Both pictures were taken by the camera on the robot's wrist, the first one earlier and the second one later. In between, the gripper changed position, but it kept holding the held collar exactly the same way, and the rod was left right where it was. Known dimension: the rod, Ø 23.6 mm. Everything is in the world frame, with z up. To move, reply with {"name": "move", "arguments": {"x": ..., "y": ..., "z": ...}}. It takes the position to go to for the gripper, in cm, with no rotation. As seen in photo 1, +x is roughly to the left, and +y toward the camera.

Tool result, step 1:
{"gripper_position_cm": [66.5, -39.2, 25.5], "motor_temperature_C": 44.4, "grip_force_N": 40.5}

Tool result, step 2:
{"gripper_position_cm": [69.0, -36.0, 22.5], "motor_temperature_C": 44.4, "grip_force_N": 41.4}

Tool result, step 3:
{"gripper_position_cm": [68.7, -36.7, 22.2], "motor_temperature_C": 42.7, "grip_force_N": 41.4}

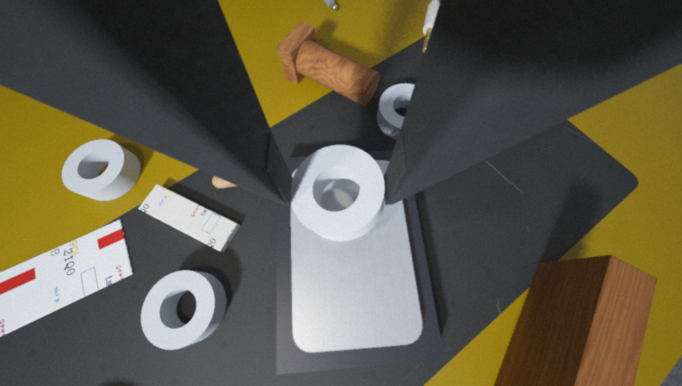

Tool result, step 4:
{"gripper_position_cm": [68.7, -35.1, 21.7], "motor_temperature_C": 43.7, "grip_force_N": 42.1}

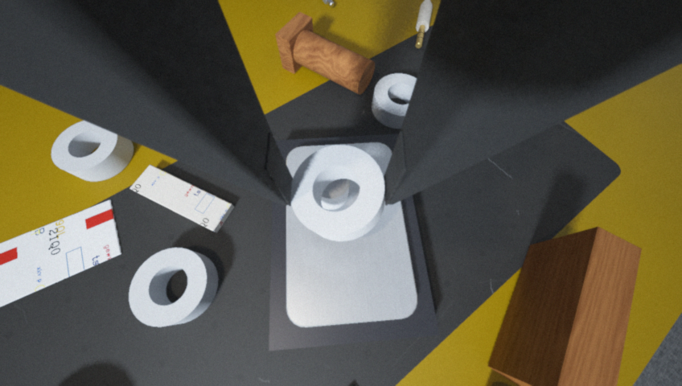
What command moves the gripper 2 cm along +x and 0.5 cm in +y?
{"name": "move", "arguments": {"x": 70.7, "y": -34.6, "z": 21.7}}
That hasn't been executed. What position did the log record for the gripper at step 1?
[66.5, -39.2, 25.5]
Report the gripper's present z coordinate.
21.7 cm
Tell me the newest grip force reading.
42.1 N
